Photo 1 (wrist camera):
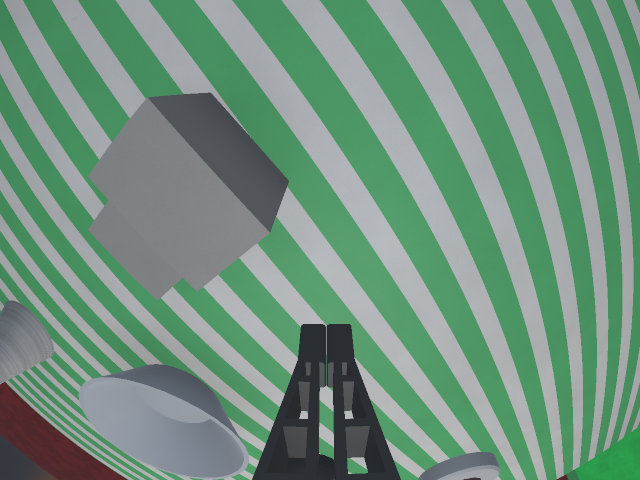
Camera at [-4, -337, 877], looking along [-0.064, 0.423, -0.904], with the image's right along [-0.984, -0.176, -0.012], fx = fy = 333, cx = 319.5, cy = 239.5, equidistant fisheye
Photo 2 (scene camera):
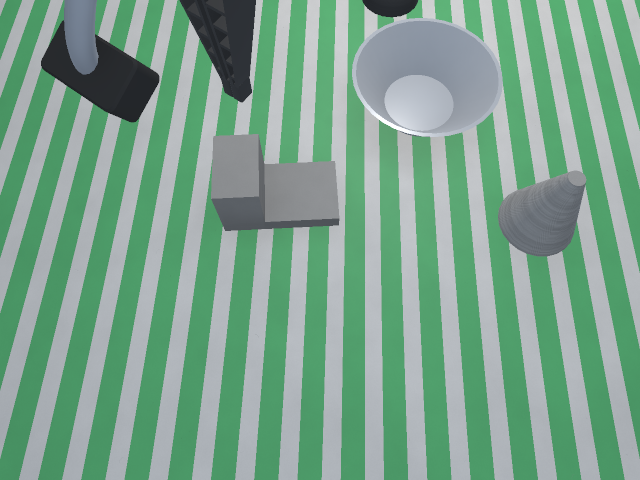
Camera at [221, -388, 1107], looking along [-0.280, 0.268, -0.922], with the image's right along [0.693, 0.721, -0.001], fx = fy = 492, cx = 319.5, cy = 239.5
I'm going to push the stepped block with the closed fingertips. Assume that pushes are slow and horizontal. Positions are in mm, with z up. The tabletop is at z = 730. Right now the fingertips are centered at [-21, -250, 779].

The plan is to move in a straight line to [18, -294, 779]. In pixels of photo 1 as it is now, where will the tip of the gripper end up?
[234, 217]

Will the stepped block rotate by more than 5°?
Yes.

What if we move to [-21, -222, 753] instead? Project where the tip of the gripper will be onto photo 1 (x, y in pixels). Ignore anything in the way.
[315, 342]

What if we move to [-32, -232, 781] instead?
[344, 373]

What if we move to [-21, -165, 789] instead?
[296, 458]

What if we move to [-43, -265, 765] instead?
[386, 294]
